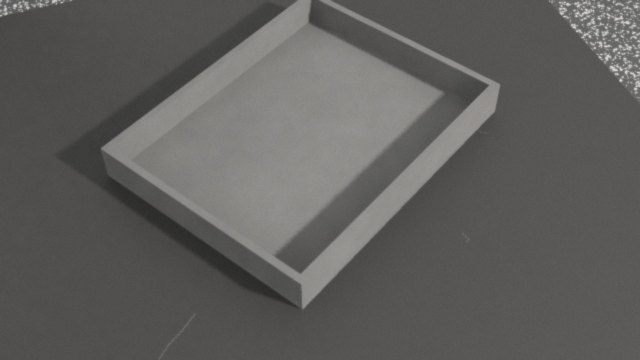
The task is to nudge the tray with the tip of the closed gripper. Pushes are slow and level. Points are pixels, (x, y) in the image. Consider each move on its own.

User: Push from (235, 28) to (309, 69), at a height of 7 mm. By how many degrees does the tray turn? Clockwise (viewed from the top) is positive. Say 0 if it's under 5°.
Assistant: 17

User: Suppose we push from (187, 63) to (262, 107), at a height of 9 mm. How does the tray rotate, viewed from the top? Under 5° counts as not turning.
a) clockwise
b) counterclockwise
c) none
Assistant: c

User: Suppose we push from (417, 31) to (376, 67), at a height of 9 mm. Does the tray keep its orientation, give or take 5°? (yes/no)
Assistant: yes
